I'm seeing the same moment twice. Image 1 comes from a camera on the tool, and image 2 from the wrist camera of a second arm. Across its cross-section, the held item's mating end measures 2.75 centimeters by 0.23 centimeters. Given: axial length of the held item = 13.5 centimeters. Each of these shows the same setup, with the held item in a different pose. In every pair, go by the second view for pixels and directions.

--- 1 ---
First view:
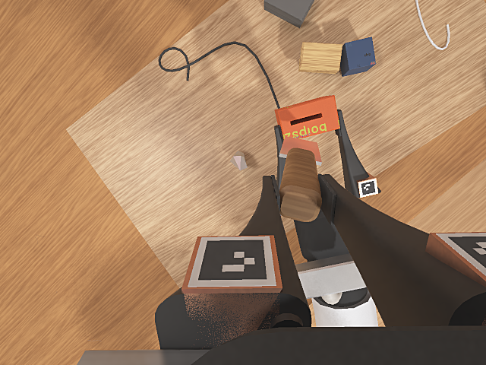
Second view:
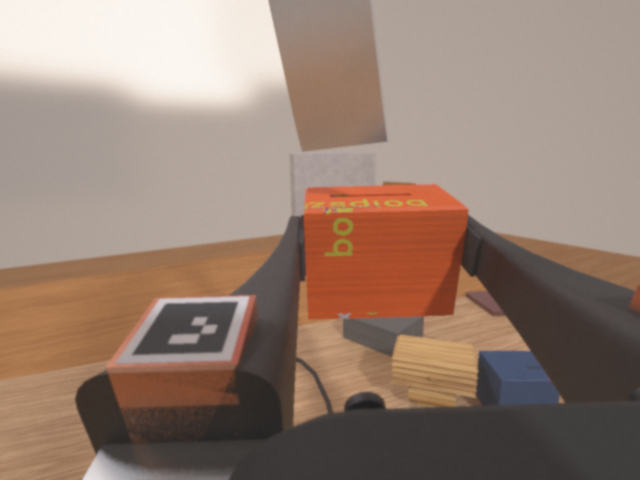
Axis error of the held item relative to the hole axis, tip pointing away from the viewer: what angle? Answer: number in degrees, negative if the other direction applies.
2.9
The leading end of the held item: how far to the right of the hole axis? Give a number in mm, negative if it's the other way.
-9
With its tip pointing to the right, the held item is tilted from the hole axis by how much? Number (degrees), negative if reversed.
9.9
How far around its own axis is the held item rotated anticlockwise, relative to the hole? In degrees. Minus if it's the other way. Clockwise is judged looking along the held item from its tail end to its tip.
-25.2
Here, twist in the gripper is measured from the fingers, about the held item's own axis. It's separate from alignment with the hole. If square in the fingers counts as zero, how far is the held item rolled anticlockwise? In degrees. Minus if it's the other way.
-11.1
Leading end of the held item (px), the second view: (343, 146)

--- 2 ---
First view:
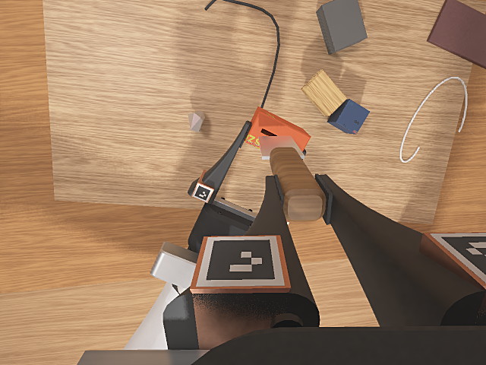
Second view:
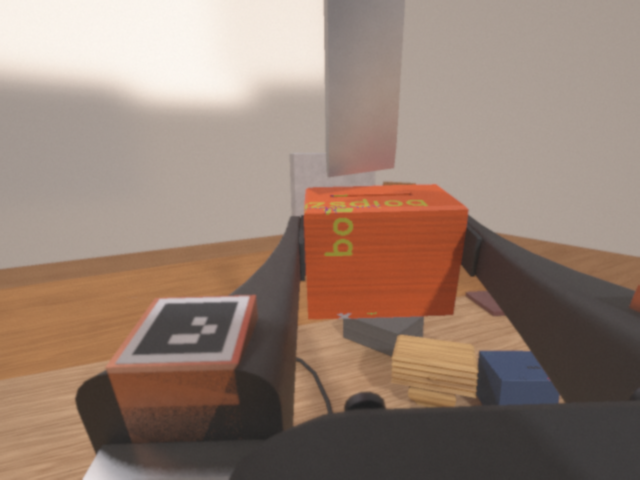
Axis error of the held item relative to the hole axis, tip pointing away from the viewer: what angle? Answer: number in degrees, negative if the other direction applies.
0.0
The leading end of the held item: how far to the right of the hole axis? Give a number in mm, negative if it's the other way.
-3
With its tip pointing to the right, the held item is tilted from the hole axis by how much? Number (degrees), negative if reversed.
0.0
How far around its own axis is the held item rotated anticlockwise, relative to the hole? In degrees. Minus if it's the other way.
27.1
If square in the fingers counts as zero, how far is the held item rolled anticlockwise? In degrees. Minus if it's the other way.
0.0
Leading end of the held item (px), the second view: (362, 172)
